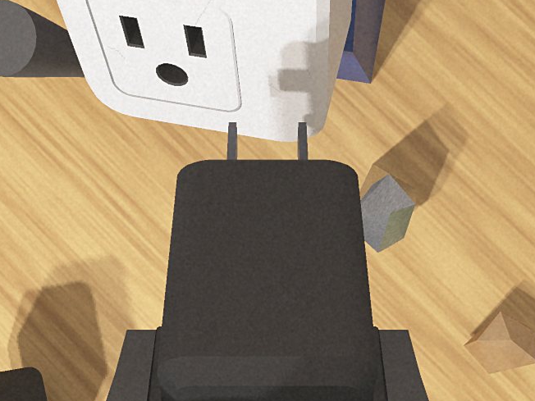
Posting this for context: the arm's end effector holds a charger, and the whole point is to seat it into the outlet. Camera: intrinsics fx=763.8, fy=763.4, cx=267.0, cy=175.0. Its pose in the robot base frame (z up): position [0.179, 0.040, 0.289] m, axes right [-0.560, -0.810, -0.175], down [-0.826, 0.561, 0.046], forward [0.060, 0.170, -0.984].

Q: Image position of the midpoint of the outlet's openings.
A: (167, 55)
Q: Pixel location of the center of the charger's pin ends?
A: (267, 151)
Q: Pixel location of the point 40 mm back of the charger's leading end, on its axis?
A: (267, 339)
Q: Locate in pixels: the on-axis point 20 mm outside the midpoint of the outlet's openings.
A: (134, 135)
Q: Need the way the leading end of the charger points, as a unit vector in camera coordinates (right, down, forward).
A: [0.00, -0.76, 0.65]
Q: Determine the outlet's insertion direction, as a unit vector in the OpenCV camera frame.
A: [0.23, -0.82, 0.52]
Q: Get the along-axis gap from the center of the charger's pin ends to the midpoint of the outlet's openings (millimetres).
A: 13.4 mm
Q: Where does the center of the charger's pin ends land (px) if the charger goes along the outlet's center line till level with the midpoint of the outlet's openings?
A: (283, 97)
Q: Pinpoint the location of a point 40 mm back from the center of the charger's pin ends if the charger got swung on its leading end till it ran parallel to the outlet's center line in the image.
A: (210, 348)
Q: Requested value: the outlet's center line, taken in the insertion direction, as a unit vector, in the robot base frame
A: [0.58, -0.56, -0.59]
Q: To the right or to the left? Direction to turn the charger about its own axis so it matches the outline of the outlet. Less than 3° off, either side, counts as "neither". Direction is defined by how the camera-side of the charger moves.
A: neither
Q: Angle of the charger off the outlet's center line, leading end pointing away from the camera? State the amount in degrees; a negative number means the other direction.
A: +12
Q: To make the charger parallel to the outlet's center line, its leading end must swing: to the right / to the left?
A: right
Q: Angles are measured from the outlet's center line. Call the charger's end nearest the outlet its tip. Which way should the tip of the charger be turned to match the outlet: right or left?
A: Right
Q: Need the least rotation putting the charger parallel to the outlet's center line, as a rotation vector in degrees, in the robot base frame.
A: [-11, 0, -11]
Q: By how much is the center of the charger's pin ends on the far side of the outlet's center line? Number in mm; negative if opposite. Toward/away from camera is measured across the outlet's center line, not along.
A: +0.2
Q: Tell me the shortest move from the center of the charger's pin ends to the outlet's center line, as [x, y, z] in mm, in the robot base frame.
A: [19.3, 13.5, 6.0]
